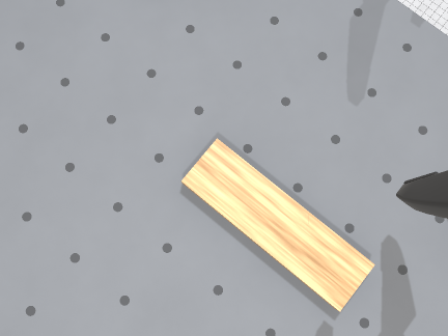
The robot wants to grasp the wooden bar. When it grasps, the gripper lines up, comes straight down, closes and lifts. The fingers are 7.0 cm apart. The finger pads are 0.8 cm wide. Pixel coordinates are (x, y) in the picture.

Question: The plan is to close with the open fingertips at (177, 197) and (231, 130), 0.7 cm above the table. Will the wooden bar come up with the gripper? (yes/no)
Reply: yes
